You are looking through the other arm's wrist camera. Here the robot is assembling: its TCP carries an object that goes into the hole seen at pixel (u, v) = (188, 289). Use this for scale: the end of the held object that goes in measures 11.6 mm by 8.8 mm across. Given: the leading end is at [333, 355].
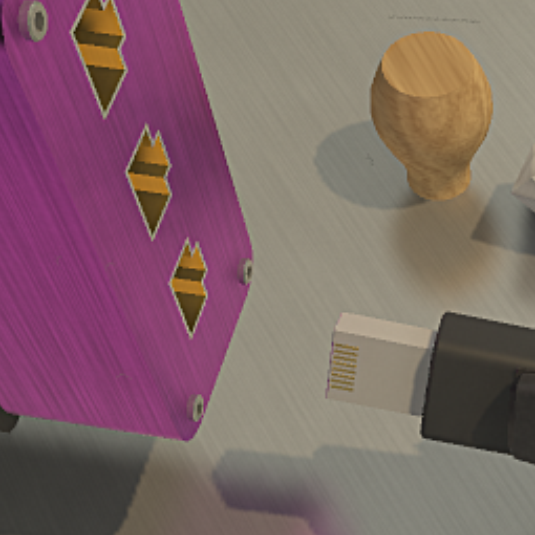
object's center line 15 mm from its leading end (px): [431, 374]
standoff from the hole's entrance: 19.4 mm
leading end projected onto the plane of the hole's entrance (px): [208, 335]
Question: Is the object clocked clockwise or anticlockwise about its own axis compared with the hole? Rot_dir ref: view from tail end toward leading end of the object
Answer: clockwise
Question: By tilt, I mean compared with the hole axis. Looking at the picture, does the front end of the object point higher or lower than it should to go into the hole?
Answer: higher
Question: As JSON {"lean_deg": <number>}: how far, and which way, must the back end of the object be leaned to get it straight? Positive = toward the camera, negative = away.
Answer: {"lean_deg": 8}
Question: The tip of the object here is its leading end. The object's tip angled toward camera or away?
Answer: toward
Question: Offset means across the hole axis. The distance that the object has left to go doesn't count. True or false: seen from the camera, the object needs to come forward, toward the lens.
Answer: True
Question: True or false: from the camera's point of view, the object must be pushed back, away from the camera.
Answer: False
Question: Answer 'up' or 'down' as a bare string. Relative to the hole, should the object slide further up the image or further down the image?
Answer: up
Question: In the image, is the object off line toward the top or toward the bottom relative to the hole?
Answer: Toward the bottom
